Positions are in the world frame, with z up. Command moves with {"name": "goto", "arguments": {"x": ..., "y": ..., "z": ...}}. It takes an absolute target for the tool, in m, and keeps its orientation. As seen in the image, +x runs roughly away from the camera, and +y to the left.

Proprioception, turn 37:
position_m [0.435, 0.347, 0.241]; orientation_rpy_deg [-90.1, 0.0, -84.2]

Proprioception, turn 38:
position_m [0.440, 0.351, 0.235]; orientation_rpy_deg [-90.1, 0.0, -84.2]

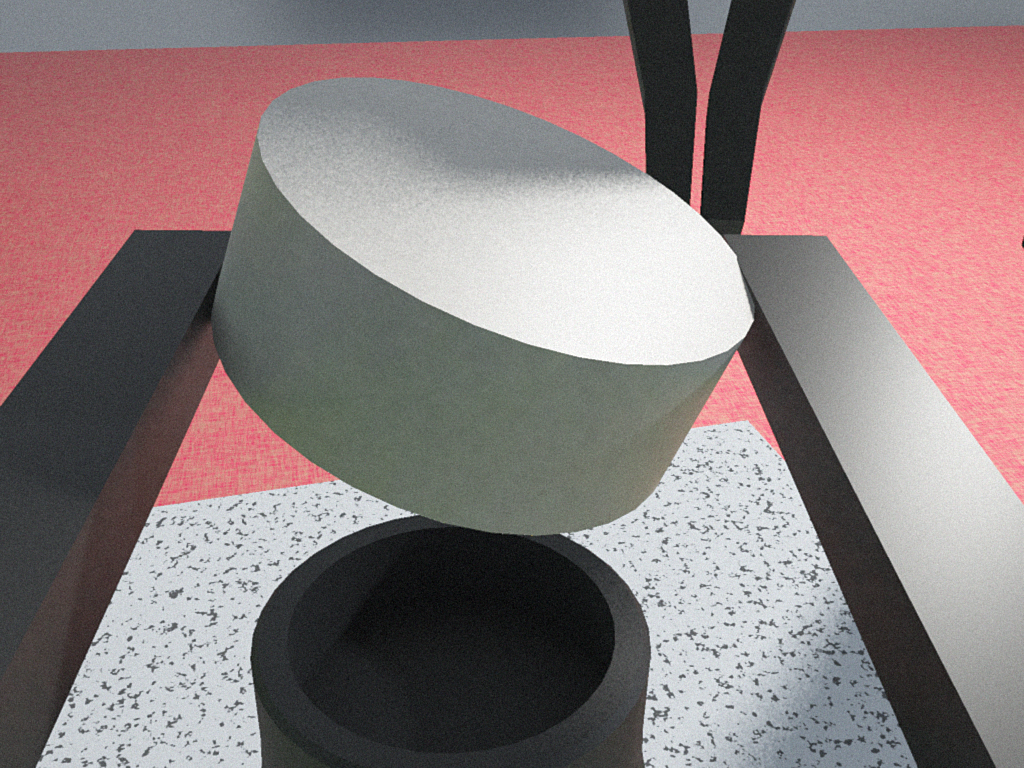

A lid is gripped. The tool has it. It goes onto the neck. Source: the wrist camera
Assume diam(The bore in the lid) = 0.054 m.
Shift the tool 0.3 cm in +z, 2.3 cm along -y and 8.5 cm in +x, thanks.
{"name": "goto", "arguments": {"x": 0.525, "y": 0.328, "z": 0.238}}

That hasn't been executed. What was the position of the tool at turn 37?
[0.435, 0.347, 0.241]

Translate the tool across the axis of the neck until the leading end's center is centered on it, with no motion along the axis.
{"name": "goto", "arguments": {"x": 0.435, "y": 0.351, "z": 0.235}}
